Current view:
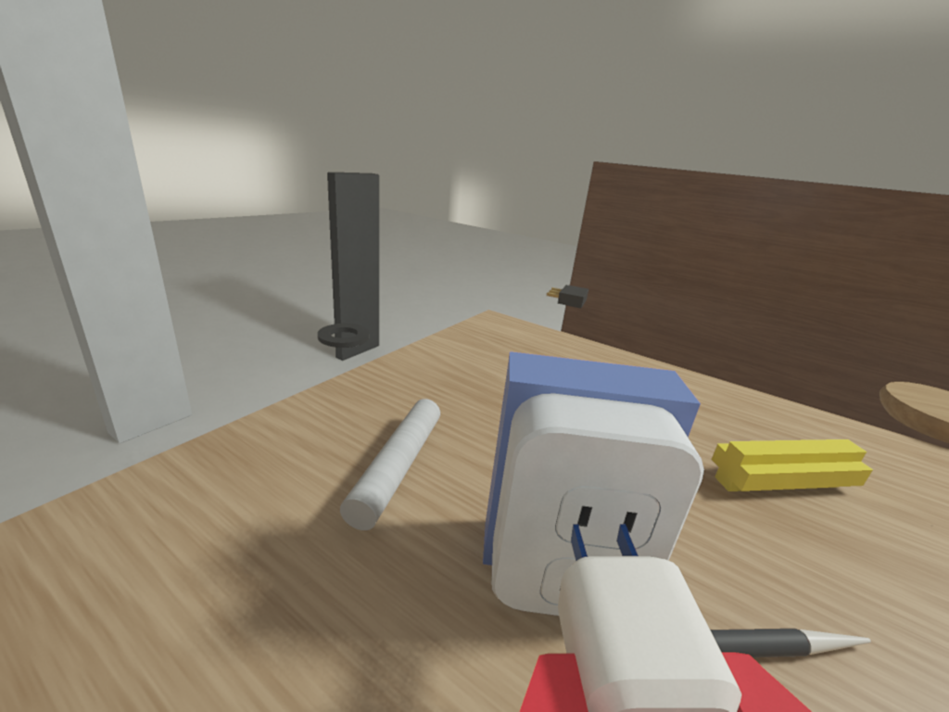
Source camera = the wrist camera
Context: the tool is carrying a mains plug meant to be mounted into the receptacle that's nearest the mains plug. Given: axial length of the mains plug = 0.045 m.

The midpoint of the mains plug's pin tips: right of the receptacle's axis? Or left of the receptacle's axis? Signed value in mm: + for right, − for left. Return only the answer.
-3.4
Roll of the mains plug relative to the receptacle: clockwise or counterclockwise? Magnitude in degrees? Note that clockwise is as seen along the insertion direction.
5° counterclockwise
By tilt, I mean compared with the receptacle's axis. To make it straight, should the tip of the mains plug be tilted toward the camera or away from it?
The tip should be tilted 2° away from the camera.
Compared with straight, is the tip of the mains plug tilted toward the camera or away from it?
The tip is tilted 2° toward the camera.
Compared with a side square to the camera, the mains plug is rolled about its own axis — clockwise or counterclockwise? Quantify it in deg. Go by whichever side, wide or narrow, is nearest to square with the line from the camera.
20° clockwise
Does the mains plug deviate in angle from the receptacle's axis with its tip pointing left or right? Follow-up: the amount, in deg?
4° left
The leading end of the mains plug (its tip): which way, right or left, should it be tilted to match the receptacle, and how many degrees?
Right, 4°
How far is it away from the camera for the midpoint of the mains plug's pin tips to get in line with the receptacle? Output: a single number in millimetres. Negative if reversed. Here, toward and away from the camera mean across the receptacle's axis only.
2.0
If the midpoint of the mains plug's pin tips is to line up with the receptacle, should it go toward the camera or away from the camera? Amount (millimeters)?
2.0 mm away
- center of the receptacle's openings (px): (606, 519)
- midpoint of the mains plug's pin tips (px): (597, 531)
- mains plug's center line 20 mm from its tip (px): (620, 601)
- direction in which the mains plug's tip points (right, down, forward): [0.00, -0.42, 0.91]
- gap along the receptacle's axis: 5.4 mm
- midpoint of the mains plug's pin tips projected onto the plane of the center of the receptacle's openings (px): (593, 516)
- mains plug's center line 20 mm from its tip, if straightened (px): (613, 600)
